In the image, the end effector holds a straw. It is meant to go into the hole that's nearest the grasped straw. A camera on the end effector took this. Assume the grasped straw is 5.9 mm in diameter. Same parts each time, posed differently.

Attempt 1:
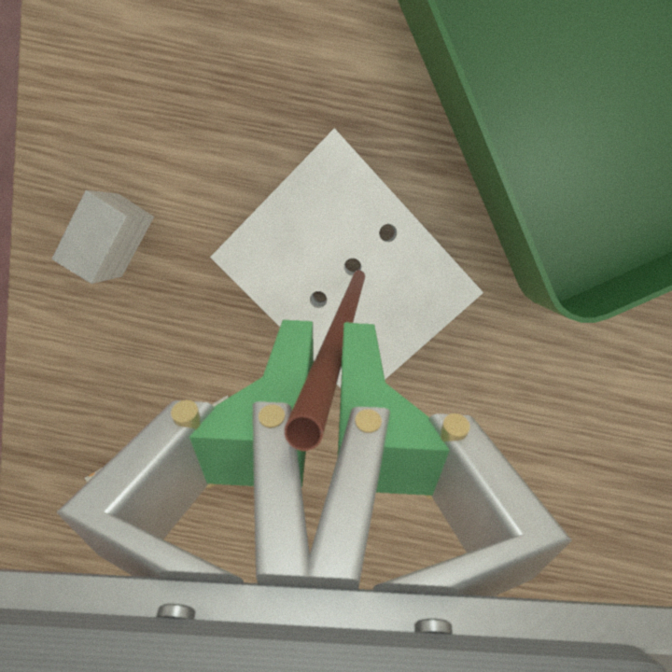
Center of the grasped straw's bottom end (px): (359, 276)
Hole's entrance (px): (352, 266)

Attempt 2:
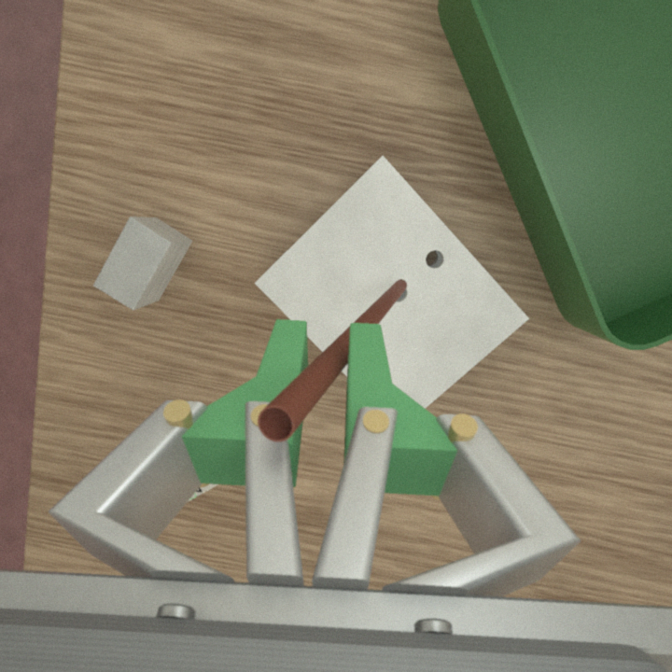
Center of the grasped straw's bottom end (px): (400, 285)
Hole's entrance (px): (398, 293)

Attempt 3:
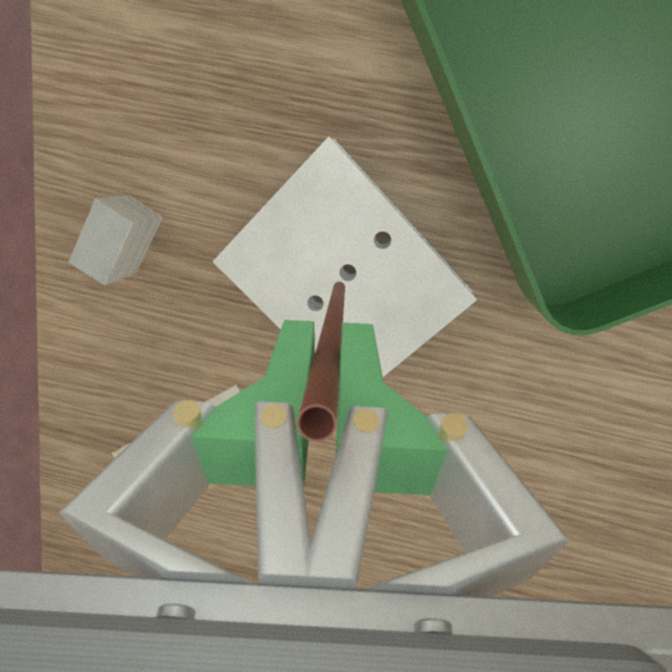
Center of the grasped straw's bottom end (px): (339, 287)
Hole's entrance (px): (347, 272)

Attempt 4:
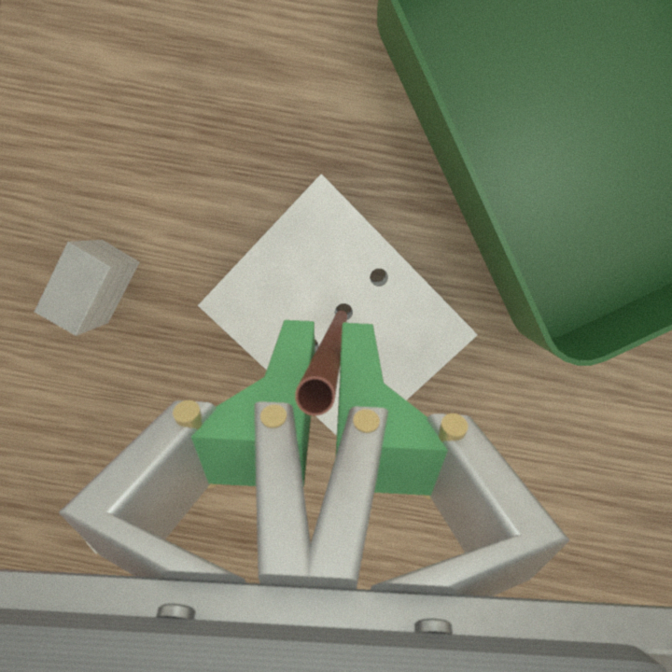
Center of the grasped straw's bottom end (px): (341, 316)
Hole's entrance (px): (343, 312)

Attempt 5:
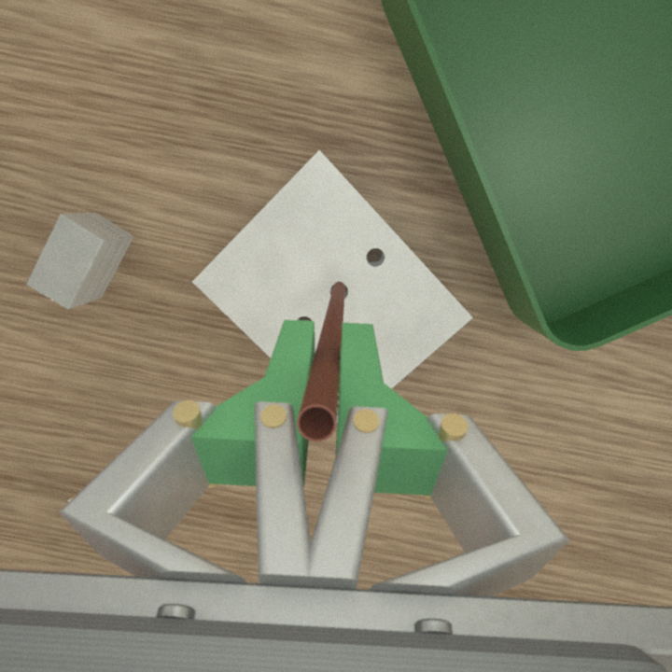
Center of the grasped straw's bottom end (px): (339, 287)
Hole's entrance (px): (339, 291)

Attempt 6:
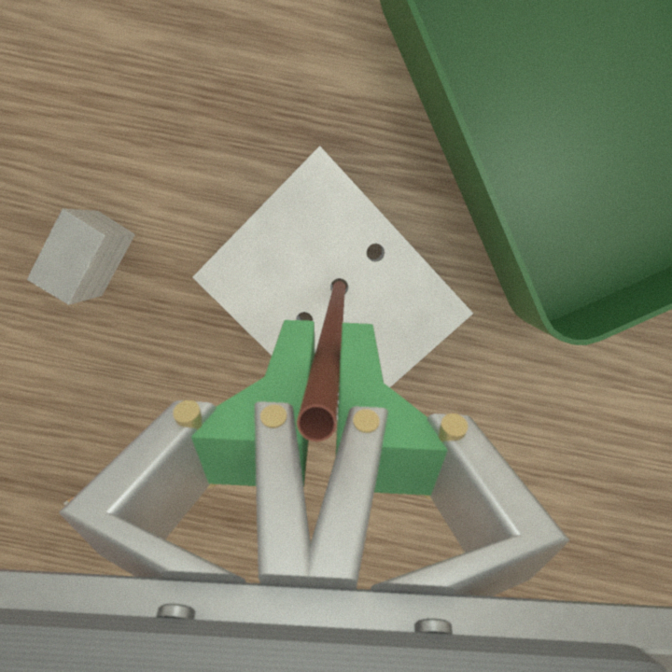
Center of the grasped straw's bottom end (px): (339, 287)
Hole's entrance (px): (339, 287)

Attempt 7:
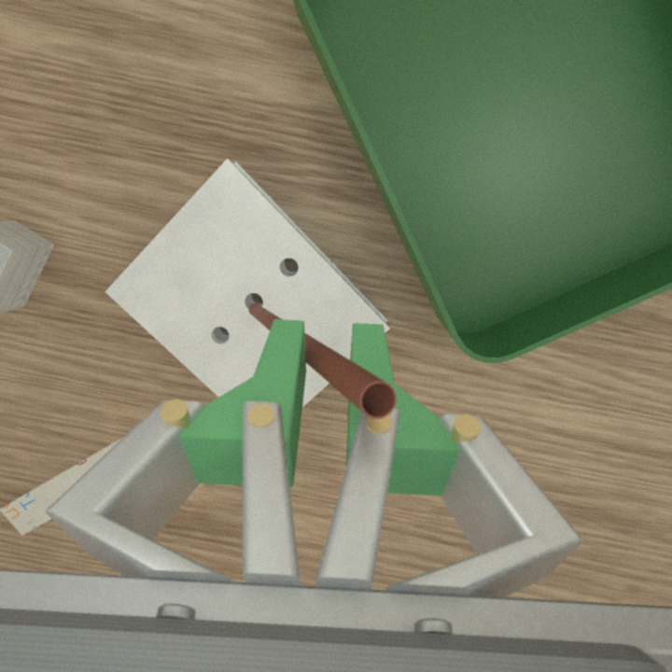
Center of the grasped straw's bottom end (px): (254, 309)
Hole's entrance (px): (253, 302)

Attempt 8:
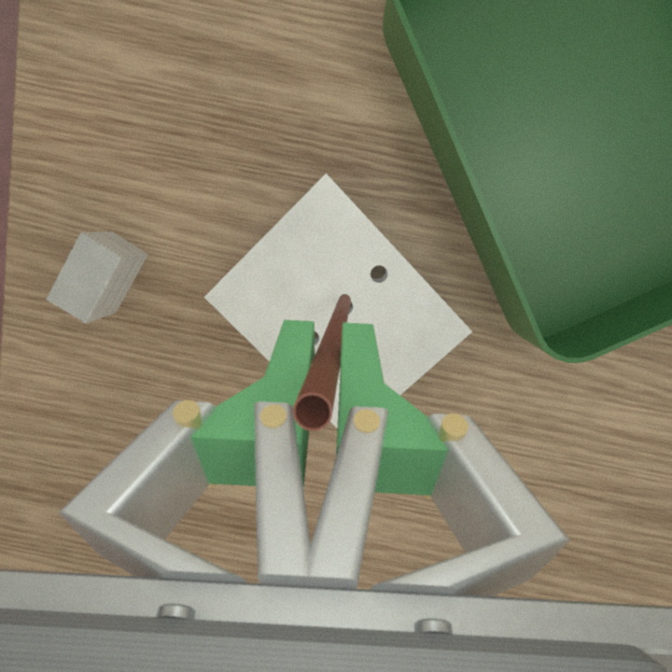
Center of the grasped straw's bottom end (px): (344, 299)
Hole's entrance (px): (344, 306)
